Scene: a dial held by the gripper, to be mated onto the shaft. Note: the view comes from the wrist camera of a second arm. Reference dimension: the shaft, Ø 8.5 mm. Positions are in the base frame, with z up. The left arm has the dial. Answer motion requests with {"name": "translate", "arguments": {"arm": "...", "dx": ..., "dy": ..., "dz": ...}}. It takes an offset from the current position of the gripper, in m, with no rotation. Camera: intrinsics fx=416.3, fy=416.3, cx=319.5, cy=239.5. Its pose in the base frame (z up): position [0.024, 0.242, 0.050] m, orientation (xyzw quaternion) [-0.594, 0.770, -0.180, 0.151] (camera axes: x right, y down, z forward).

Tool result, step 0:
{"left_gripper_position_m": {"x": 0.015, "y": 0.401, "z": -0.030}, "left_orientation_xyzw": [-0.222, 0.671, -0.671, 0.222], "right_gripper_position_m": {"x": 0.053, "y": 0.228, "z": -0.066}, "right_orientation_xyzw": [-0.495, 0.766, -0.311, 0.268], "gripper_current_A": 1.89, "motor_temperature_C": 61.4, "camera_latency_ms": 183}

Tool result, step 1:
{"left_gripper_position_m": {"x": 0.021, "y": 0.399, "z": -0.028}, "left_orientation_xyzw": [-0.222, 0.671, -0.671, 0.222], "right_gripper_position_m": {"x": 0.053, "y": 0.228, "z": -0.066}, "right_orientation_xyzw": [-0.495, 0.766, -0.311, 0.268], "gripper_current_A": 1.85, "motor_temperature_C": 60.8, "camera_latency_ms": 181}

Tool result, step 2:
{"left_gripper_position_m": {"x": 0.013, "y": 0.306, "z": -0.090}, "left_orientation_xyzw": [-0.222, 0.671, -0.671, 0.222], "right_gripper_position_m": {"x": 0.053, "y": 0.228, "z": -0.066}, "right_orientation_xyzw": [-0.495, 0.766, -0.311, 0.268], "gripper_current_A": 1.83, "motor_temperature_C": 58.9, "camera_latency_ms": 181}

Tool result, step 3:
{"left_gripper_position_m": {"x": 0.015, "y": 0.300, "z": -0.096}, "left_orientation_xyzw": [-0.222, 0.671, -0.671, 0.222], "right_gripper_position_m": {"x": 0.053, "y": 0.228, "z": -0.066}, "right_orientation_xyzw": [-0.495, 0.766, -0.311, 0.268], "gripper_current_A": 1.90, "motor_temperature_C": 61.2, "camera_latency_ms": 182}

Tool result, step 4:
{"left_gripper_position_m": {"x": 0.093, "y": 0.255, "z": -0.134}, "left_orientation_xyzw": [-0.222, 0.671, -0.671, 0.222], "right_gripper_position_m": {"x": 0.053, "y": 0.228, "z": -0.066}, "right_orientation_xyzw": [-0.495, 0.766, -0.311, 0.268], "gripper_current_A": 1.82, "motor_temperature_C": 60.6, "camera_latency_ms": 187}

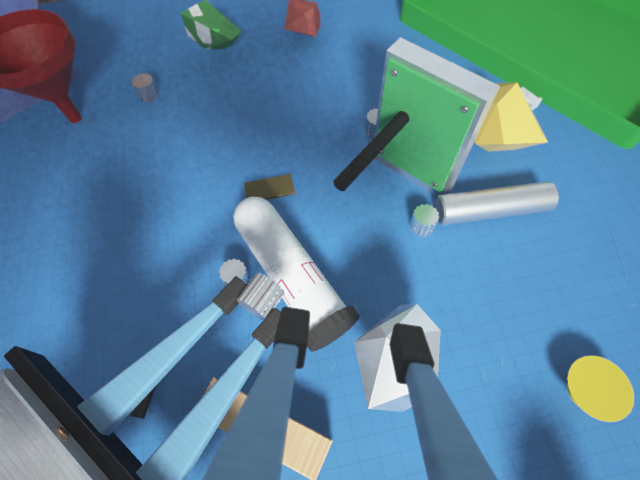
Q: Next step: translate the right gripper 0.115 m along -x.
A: {"name": "translate", "arguments": {"arm": "right", "dx": -0.115, "dy": 0.000, "dz": 0.000}}

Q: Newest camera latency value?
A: 187 ms

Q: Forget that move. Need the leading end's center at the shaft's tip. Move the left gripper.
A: {"name": "translate", "arguments": {"arm": "left", "dx": 0.050, "dy": -0.047, "dz": -0.009}}
